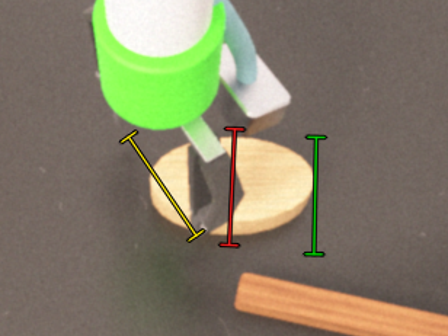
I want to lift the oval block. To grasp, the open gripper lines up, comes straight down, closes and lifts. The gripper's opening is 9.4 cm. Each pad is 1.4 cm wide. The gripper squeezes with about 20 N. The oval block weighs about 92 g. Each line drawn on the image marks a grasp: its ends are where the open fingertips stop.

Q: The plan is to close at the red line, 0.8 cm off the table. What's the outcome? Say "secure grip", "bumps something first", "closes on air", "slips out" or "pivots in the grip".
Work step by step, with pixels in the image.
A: Open fingertips: (229, 245) and (234, 129)
Way in: clear.
The fingers overlap it by 1.7 cm from their tips.
Width at the pads: 6.5 cm
Once gripped, the pads press on it head-on.
Weight: about 92 g
Center of mass: (230, 186), 0.1 cm horizontally from the middle of where it's gripped
The pads can hold that.
Answer: secure grip
